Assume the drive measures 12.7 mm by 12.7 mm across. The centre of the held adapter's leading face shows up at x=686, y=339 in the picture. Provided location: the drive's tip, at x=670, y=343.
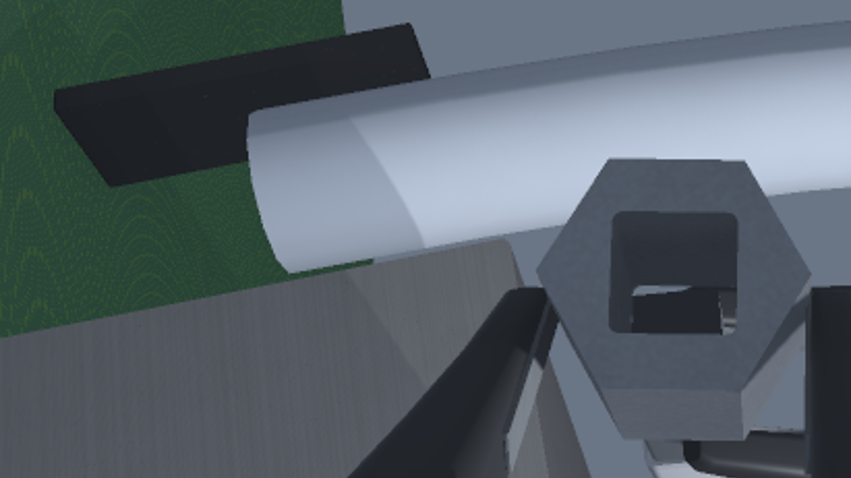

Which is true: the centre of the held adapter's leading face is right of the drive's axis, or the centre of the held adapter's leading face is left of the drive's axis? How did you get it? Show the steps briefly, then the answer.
Leading end at x=686, y=339, drive at x=670, y=343
Gap along the axis ≈ 0.4 mm
Pushed straight on, it lands at x=686, y=339
Its miss has a component of 16.1 px right
Scale that way ≈ 8.33 px/mm
Offset = 16.1 / 8.33 = 1.9 mm
=> Right
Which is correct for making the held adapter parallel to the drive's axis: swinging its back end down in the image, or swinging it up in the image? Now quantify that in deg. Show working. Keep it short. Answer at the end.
Leading end at x=686, y=339
20 mm back along its center line: x=678, y=295
If it were straight, that would be at x=674, y=296
The difference has a component of 0.4 px up in the image
At about 8.91 px/mm, that's 0.4 / 8.91 = 0.0 mm
Its back end leans asin(0.0 / 20) = 0° that way
=> 0°
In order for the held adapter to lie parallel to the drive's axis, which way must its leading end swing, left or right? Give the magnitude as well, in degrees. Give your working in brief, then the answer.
Leading end at x=686, y=339
20 mm back along its center line: x=678, y=295
If it were straight, that would be at x=674, y=296
The difference has a component of 3.2 px right
At about 9.22 px/mm, that's 3.2 / 9.22 = 0.3 mm
Its back end leans asin(0.3 / 20) = 1° that way, so its leading end points left
=> Right, 1°
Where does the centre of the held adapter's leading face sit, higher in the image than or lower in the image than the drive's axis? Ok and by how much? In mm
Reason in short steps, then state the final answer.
Leading end at x=686, y=339, drive at x=670, y=343
Gap along the axis ≈ 0.4 mm
Pushed straight on, it lands at x=686, y=339
Its miss has a component of 3.2 px up in the image
Scale that way ≈ 8.1 px/mm
Offset = 3.2 / 8.1 = 0.4 mm
=> Higher, 0.4 mm
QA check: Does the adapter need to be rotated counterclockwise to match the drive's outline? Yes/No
Yes
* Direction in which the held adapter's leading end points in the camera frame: [-0.02, 0.23, 0.97]
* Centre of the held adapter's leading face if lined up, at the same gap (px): x=670, y=342
